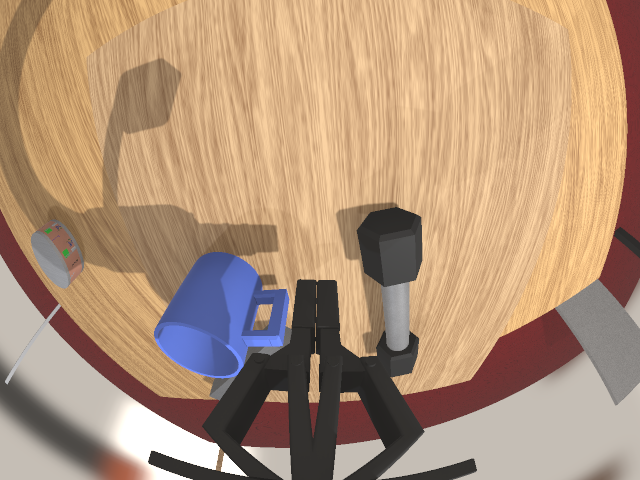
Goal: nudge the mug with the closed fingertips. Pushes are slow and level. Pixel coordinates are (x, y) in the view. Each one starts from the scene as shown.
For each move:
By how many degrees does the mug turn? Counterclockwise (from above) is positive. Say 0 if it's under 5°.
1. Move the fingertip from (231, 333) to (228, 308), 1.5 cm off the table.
0
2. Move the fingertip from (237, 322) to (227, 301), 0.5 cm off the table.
-10
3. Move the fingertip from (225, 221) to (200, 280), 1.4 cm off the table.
36
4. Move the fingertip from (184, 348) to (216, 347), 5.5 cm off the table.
24
